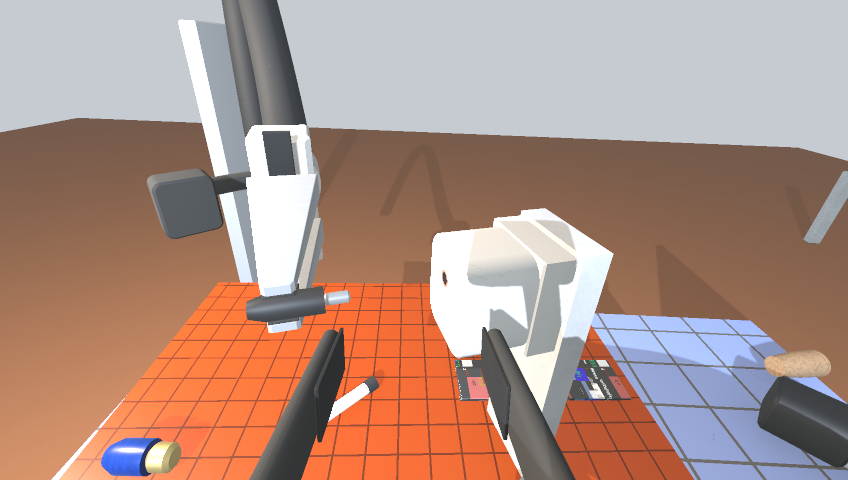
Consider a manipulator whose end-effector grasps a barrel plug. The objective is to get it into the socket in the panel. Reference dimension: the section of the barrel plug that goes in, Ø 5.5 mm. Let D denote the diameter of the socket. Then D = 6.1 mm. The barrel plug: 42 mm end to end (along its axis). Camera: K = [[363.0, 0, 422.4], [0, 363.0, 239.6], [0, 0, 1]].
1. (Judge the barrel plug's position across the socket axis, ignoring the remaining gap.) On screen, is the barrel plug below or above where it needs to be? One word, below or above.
below

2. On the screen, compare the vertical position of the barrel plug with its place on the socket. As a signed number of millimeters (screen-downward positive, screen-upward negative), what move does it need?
-2 mm
